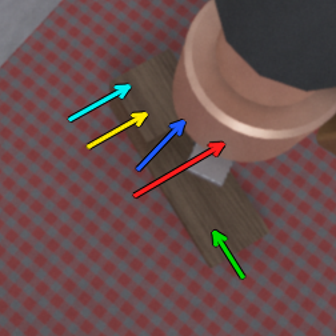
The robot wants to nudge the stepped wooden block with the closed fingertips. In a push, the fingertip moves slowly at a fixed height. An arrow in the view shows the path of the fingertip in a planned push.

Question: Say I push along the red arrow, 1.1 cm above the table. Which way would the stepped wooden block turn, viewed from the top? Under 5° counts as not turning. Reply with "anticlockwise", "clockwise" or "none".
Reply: anticlockwise
